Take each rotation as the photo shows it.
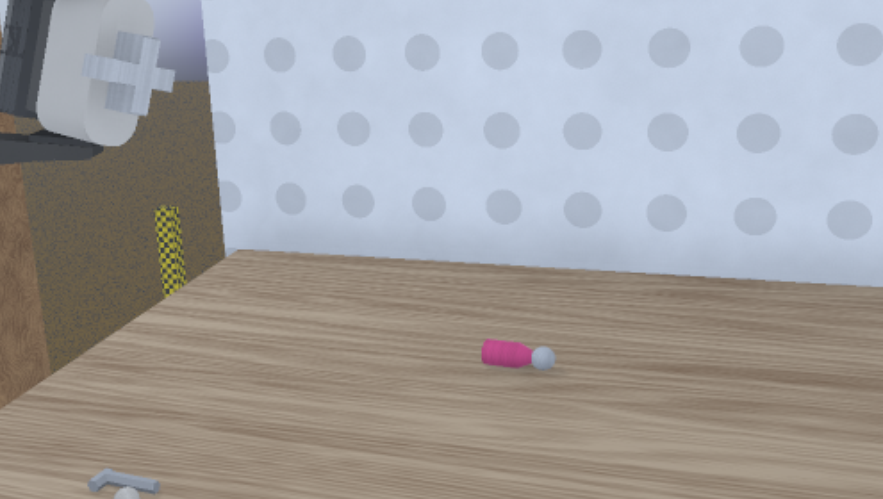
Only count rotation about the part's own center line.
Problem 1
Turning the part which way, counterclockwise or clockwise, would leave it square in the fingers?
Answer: Counterclockwise
